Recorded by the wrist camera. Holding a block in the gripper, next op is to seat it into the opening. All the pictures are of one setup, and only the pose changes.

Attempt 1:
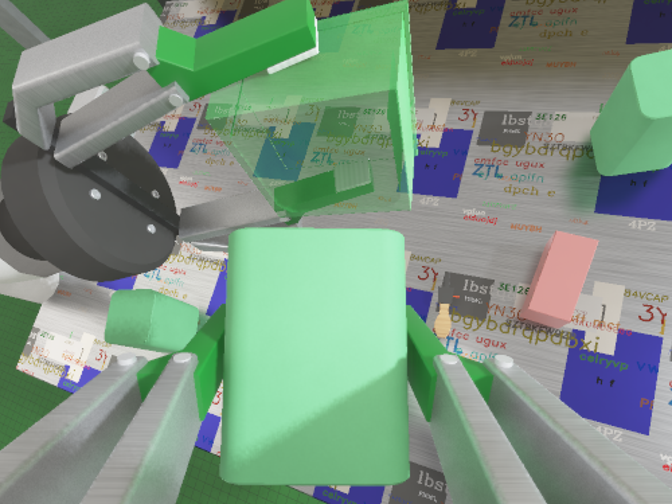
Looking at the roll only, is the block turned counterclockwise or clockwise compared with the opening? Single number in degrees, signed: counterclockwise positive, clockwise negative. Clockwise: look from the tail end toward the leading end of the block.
-18
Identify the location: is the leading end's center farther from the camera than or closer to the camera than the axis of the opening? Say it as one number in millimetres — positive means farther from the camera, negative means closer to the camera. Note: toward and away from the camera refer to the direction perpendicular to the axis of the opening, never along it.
2.6
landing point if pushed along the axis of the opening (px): (326, 175)

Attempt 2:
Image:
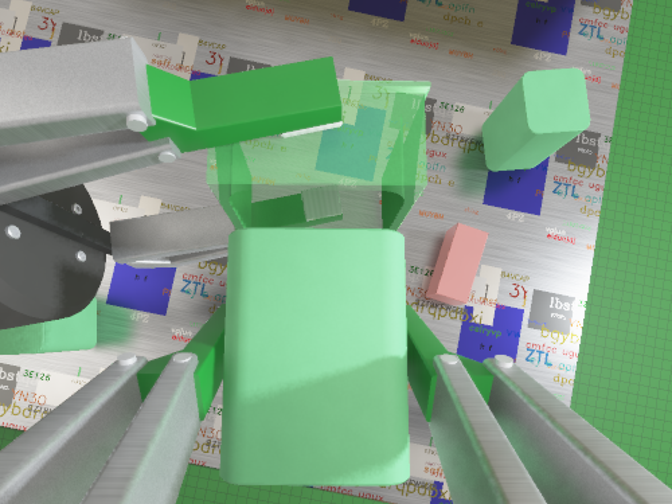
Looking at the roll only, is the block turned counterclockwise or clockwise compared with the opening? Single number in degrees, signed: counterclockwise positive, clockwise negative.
0
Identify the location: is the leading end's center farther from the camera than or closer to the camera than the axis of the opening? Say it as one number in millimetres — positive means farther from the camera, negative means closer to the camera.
0.0
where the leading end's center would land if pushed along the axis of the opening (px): (316, 224)
